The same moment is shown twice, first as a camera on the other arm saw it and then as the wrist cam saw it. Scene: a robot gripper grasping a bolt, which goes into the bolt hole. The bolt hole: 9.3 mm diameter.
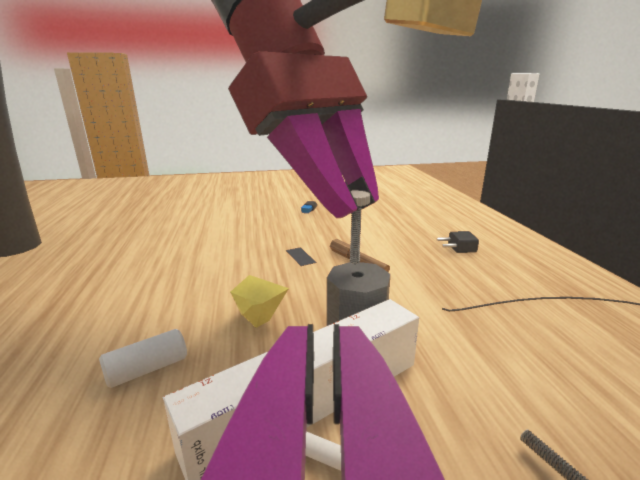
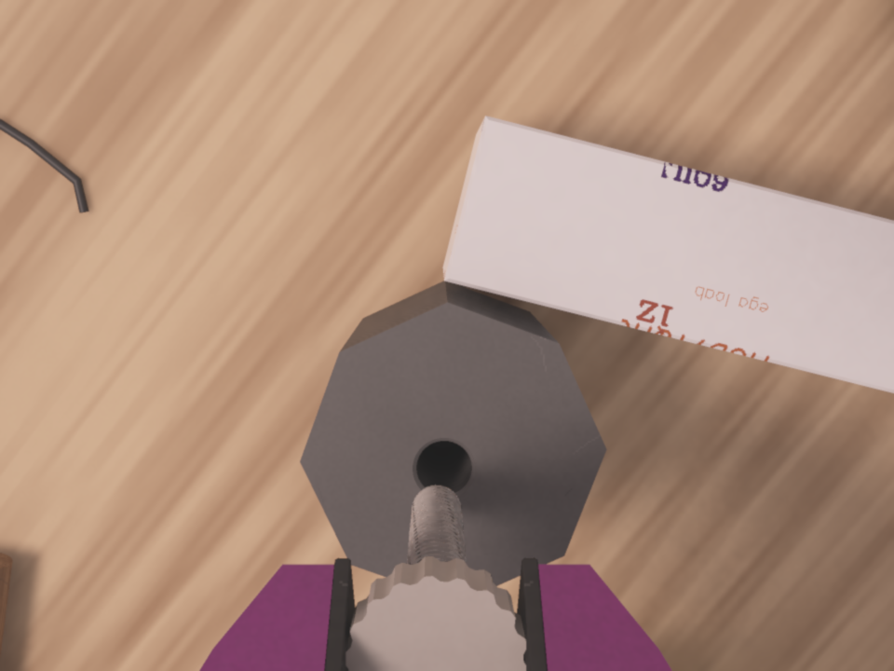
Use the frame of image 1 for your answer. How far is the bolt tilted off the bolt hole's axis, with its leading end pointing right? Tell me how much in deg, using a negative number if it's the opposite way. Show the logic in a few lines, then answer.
Leading end at (354, 262)
50 mm back along its center line: (356, 201)
If it were straight, that would be at (356, 201)
The difference has a component of 0.0 px left
At about 1.37 px/mm, that's 0.0 / 1.37 = 0.0 mm
Its back end leans asin(0.0 / 50) = 0° that way
Answer: 0

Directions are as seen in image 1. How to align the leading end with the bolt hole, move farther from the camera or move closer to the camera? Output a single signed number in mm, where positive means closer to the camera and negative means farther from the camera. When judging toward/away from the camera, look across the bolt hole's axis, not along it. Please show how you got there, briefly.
Image 1: leading end at (354, 262), bolt hole at (357, 274)
Image 2: leading end at (436, 508), bolt hole at (444, 468)
Let g be the gap along the axis, d the offset away from image 1's camera, and s the offset to the right in image 1
s ≈ -2.6 mm
In image 1 it looks 9.2 mm out along the axis: 0.88 g + 0.47 d = 9.2
In image 2 it looks -1.4 mm across the axis (right is positive): -0.83 d - 0.56 s = -1.4
Solving: g = 8.6 mm, d = 3.4 mm
Answer: +3.4
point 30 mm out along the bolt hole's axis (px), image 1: (358, 239)
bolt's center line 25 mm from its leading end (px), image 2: (436, 563)
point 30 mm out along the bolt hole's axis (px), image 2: (445, 524)
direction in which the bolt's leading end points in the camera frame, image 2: [-0.01, -0.12, 0.99]
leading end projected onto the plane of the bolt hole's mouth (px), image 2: (436, 493)
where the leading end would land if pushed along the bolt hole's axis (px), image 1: (354, 272)

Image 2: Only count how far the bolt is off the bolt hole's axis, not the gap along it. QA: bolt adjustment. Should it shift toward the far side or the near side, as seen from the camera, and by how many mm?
Near side, 4.1 mm

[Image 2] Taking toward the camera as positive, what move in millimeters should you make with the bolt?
4.1 mm
